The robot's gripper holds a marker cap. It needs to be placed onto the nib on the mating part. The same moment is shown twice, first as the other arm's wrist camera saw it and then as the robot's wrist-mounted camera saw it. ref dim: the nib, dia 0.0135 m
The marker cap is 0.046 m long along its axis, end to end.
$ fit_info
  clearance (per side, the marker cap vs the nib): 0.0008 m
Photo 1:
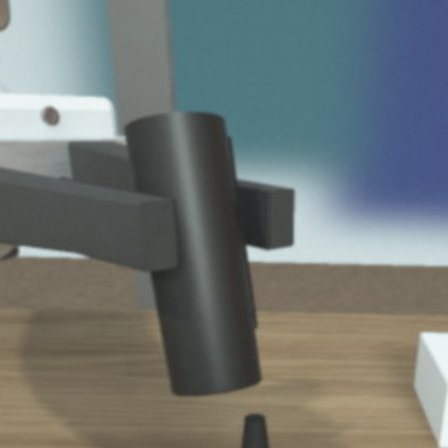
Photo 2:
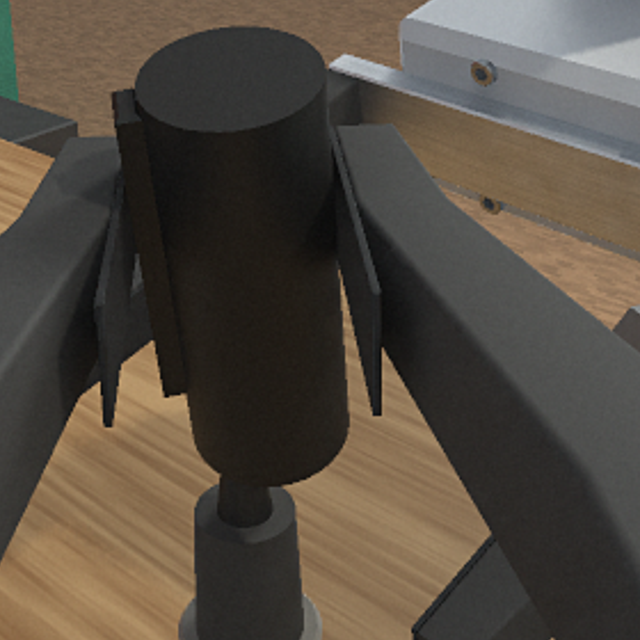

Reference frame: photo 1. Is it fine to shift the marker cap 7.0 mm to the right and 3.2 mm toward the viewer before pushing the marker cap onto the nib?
Not yet. Tilt the marker cap's upper end 7° to the right and 14° toward the viewer, pivoting on its leading end. Then make that move, and slide it straight on.
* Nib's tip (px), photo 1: (255, 418)
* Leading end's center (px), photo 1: (217, 386)
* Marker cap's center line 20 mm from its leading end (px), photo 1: (200, 280)
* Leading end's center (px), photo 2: (270, 423)
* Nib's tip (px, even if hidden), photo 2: (241, 429)
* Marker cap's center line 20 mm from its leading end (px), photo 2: (254, 288)
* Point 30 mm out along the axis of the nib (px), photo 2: (231, 193)
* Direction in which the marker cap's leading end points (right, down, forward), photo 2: [0.10, 0.85, 0.52]
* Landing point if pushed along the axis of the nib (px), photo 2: (272, 464)
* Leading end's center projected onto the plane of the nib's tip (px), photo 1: (218, 411)

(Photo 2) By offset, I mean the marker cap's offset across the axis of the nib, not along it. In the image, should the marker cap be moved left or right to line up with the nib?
Left
